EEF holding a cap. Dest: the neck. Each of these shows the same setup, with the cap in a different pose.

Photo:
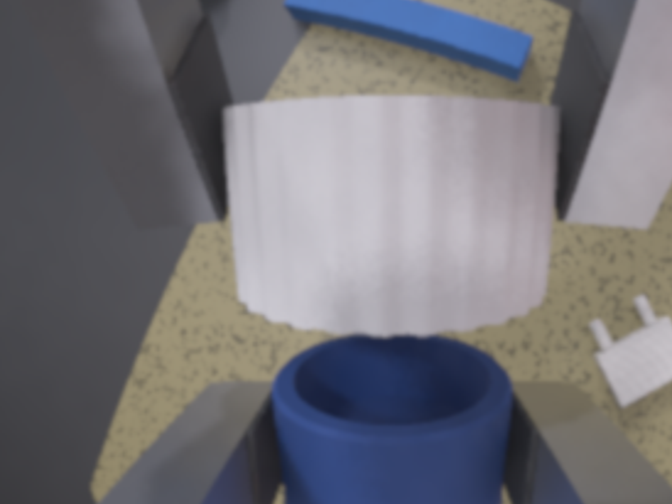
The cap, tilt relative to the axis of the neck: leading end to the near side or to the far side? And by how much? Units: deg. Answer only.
0 deg
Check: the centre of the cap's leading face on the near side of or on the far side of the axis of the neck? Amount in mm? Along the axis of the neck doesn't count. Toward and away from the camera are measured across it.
0 mm
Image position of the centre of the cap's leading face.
[391, 278]
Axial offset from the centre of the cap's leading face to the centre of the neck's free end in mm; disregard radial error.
18 mm

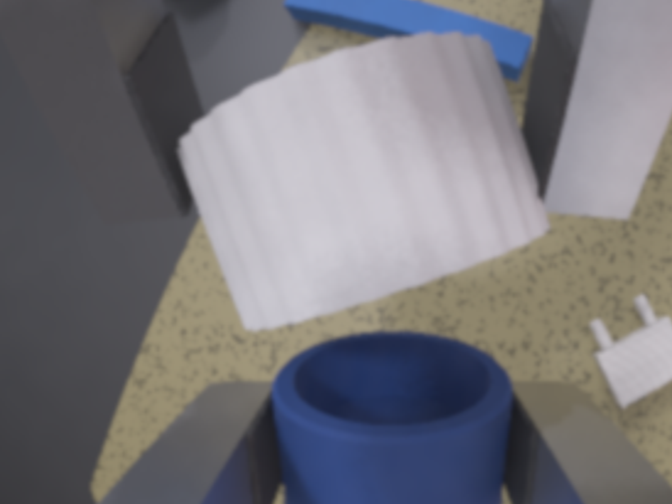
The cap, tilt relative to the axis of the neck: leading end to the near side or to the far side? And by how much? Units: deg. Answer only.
10 deg to the near side
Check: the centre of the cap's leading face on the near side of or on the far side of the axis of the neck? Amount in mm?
3 mm to the near side
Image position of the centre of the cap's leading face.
[394, 269]
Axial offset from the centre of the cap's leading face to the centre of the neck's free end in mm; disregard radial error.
20 mm

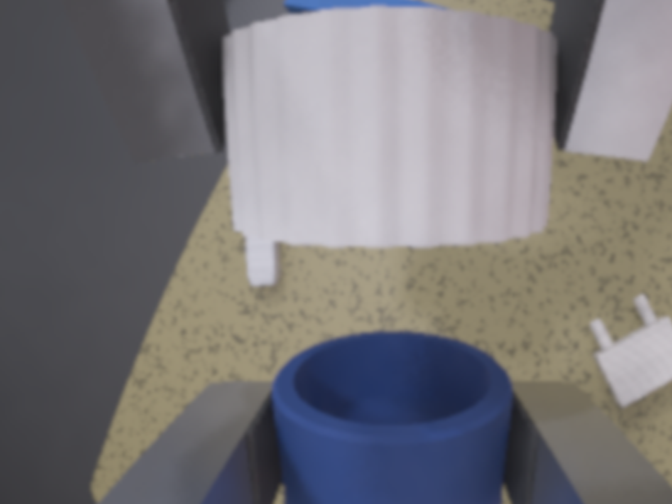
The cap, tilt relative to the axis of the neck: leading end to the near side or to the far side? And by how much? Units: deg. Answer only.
1 deg to the near side
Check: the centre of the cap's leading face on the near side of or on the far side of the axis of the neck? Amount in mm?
2 mm to the far side
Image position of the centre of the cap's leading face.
[390, 213]
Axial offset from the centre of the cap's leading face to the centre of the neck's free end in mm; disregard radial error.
29 mm

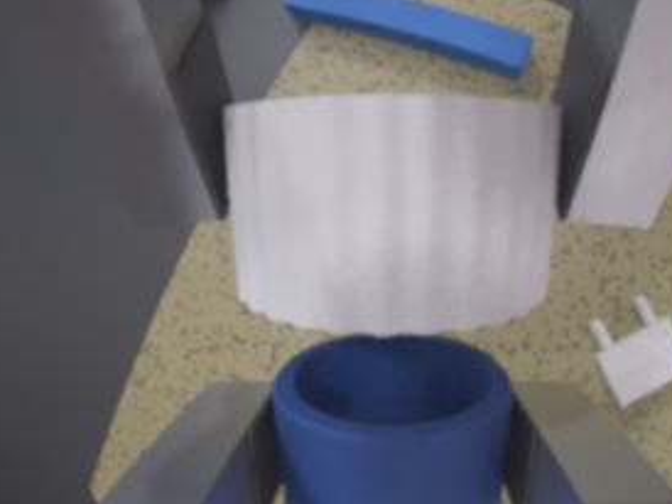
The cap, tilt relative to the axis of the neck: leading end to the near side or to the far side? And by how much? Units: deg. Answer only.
0 deg
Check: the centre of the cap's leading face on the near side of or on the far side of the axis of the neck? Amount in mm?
0 mm
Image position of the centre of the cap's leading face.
[392, 277]
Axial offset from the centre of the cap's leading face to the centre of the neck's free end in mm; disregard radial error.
18 mm

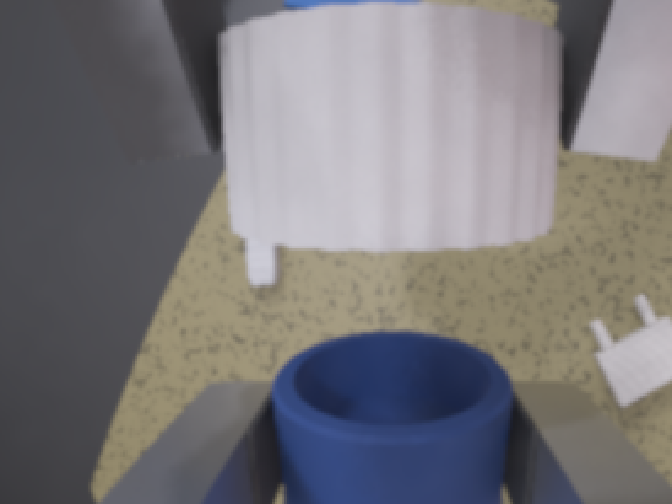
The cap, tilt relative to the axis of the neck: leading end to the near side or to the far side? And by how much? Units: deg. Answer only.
0 deg
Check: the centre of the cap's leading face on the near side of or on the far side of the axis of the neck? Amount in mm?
0 mm
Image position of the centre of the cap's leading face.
[391, 213]
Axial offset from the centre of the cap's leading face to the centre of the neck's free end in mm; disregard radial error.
29 mm

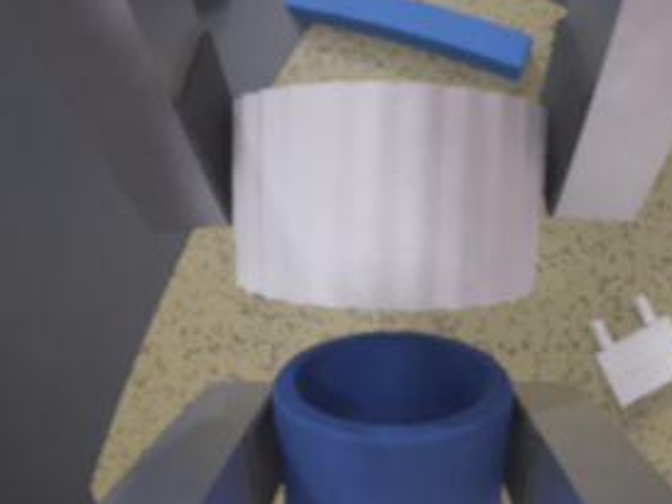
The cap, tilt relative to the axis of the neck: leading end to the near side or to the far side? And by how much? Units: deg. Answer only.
6 deg to the near side
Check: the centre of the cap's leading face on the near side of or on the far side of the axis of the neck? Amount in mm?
4 mm to the far side
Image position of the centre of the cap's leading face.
[385, 274]
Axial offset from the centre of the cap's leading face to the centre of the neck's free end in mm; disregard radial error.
18 mm

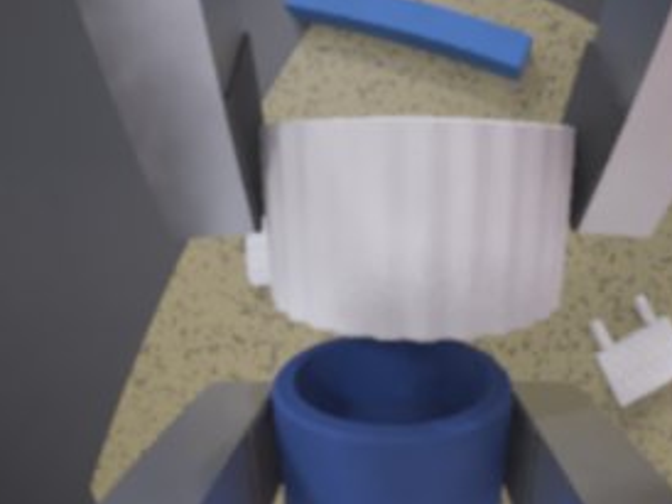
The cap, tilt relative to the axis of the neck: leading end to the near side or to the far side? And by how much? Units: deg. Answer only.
0 deg
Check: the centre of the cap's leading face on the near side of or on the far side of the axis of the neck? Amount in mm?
6 mm to the far side
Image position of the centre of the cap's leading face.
[416, 285]
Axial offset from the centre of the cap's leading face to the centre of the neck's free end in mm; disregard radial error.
15 mm

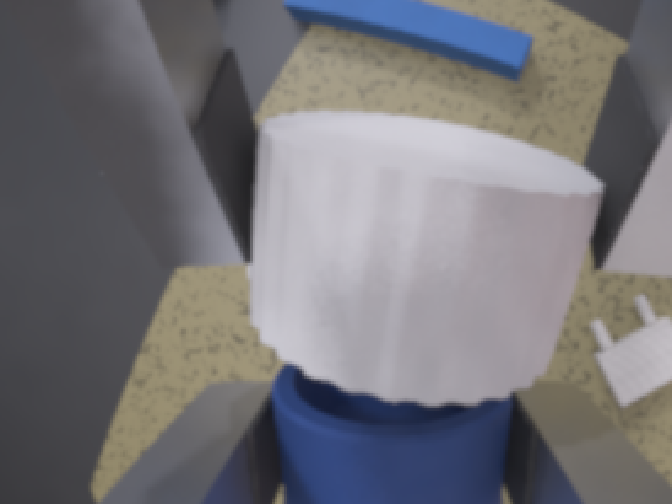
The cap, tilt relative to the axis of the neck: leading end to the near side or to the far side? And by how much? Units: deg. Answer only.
7 deg to the far side
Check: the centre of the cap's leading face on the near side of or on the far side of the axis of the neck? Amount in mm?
2 mm to the near side
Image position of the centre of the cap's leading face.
[403, 314]
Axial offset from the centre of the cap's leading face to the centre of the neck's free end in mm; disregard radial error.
12 mm
